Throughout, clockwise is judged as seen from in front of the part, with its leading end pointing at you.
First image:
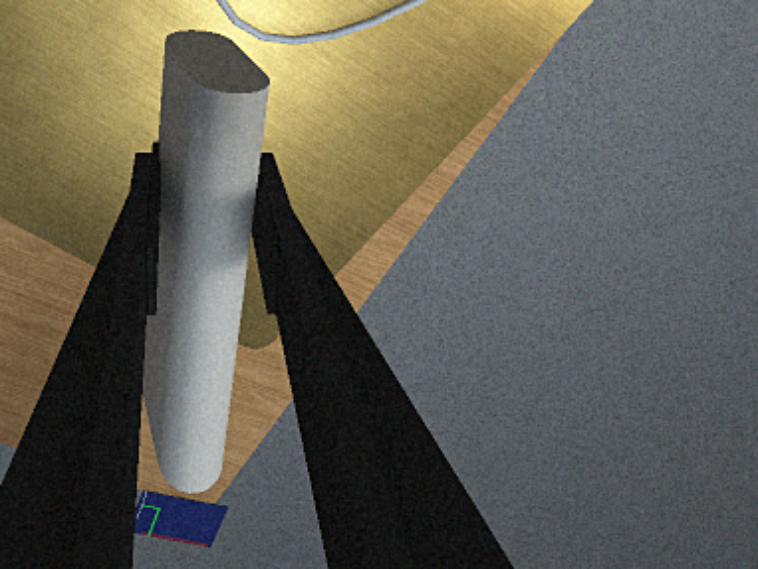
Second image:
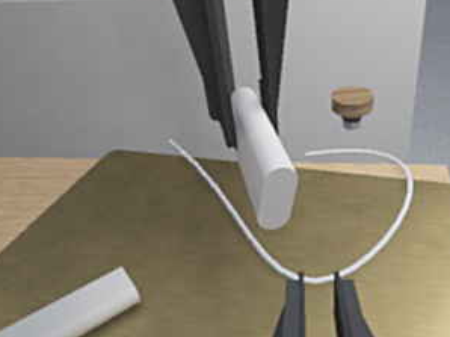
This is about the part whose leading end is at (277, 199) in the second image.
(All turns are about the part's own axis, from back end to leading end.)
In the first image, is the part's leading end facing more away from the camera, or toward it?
away
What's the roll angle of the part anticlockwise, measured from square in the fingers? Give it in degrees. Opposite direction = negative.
-15
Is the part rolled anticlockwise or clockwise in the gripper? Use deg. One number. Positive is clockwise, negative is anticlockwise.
15
